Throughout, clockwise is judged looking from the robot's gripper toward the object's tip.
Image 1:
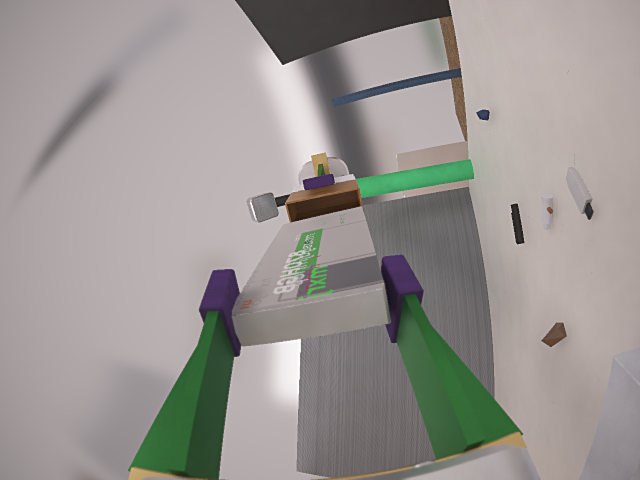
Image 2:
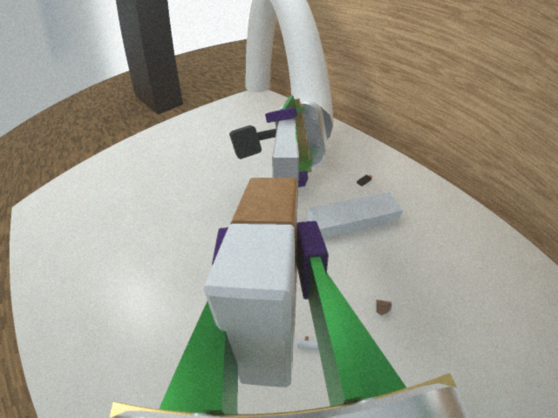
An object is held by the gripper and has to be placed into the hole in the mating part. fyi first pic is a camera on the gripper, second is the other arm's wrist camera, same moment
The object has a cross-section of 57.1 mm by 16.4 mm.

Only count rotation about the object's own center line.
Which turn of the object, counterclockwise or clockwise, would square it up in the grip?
Clockwise
